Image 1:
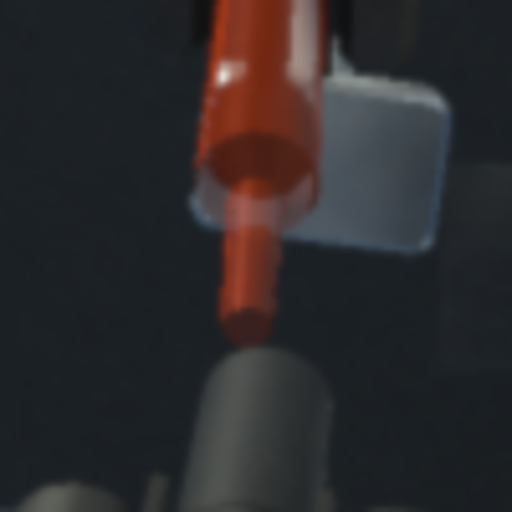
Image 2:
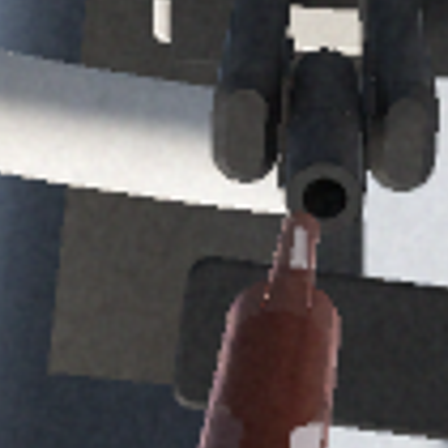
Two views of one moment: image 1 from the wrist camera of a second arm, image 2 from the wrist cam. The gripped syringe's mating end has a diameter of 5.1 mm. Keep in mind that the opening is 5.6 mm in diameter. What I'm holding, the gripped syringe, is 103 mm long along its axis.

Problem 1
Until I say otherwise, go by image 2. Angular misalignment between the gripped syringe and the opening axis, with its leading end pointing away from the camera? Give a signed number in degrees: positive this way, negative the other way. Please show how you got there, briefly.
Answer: If it were straight, the gripped syringe would be seen about 23° from end-on
It's seen about 28° from end-on
Its tail end leans 28 - 23 = 5° away from the camera, so its leading end points toward the camera
So: -5
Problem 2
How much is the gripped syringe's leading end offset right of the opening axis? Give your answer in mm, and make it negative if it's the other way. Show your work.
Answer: Leading end at (300, 227), opening at (324, 198)
Gap along the axis ≈ 11.9 mm
Pushed straight in, it lands at (301, 189)
Its miss has a component of 22.8 px left
Scale that way ≈ 8.2 px/mm
Offset = 22.8 / 8.2 = 2.8 mm
So: -2.8
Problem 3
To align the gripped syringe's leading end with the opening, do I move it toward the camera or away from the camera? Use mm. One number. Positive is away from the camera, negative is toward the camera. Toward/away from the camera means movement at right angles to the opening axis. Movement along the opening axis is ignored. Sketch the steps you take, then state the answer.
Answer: Leading end at (300, 227), opening at (324, 198)
Gap along the axis ≈ 11.9 mm
Pushed straight in, it lands at (301, 189)
Its miss has a component of 8.2 px toward the camera
Scale that way ≈ 7.62 px/mm
Offset = 8.2 / 7.62 = 1.1 mm
So: 1.1
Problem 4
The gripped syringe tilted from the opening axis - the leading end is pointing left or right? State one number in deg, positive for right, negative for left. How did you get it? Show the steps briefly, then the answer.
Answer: Leading end at (300, 227)
30 mm back along its center line: (277, 368)
If it were straight, that would be at (295, 346)
The difference has a component of 17.9 px left
At about 10.17 px/mm, that's 17.9 / 10.17 = 1.8 mm
Its tail end leans asin(1.8 / 30) = 3° that way, so its leading end points right
So: 3
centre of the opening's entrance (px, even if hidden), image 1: (267, 400)
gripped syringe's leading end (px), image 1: (246, 327)
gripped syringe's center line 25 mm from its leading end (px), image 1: (259, 167)
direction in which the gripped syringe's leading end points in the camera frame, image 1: [0.00, 0.48, -0.88]
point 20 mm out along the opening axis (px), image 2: (324, 265)
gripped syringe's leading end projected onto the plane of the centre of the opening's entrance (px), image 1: (231, 407)
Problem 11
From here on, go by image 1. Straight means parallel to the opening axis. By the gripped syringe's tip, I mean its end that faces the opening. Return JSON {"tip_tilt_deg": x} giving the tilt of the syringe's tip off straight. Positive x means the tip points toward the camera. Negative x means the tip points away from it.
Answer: {"tip_tilt_deg": -5}
